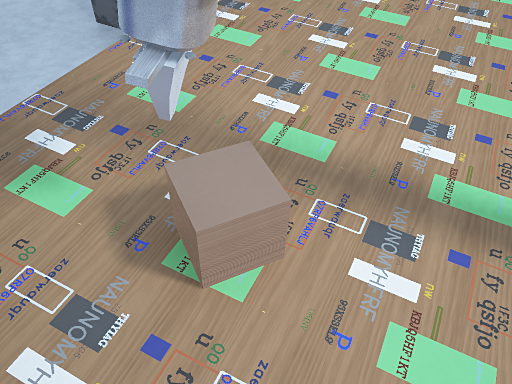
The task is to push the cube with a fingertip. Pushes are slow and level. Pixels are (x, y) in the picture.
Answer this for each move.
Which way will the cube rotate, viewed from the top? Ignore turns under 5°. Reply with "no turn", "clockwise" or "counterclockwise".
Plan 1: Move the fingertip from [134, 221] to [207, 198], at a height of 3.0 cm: clockwise
